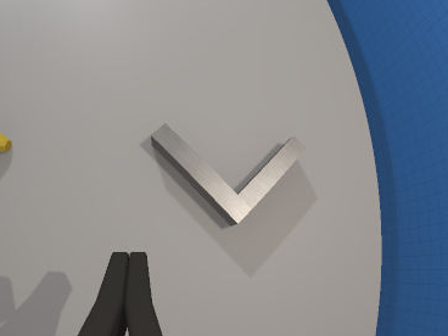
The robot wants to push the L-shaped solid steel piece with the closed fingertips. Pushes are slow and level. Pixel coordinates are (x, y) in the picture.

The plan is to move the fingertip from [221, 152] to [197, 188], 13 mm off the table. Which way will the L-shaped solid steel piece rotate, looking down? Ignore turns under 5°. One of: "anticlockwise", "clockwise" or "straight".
anticlockwise
